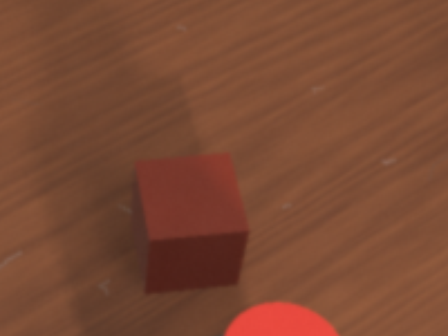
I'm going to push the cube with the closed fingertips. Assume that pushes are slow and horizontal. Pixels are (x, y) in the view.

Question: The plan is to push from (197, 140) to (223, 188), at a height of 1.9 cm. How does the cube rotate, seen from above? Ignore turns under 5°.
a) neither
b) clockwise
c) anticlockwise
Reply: b
